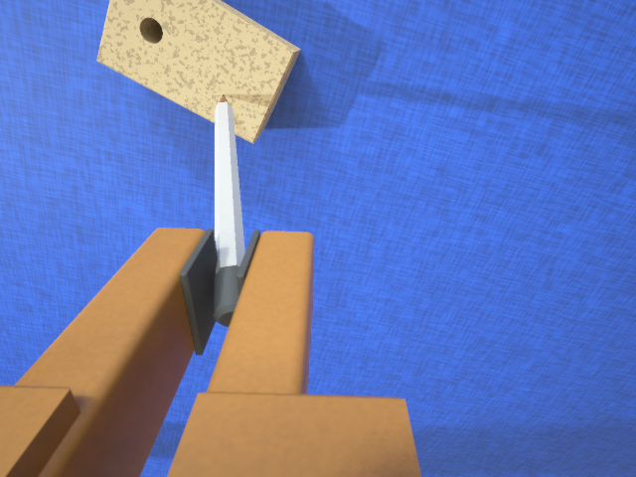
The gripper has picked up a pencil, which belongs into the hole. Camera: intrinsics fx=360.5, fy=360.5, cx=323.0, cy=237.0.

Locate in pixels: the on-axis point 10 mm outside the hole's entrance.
(139, 30)

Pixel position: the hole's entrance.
(151, 30)

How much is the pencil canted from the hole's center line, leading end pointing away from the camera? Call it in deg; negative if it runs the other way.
11.3

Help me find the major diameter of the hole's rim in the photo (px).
28

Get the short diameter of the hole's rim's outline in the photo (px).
21

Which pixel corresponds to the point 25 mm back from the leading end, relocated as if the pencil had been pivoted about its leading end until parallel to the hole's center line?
(206, 104)

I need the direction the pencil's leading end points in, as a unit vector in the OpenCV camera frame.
[-0.22, -0.66, 0.72]

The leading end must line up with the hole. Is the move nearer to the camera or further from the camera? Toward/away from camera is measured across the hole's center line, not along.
Further

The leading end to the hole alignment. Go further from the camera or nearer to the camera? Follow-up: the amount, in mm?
21.6 mm further

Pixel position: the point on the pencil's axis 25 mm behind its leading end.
(224, 119)

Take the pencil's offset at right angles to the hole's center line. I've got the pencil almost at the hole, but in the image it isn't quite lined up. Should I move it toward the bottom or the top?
top

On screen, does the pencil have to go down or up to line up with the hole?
Up

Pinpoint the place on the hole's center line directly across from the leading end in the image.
(151, 30)

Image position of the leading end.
(223, 95)
